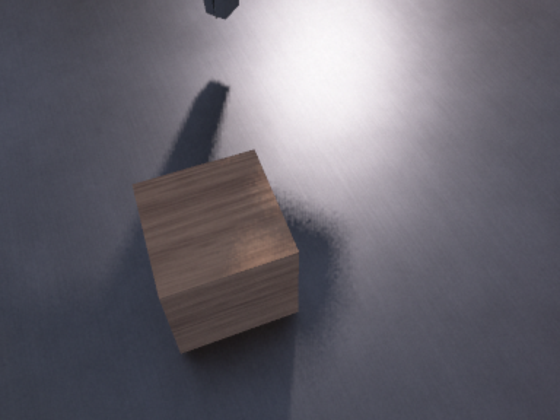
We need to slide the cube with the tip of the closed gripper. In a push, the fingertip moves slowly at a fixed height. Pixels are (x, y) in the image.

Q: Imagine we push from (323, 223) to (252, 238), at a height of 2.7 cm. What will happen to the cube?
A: It slides along with almost no turn.
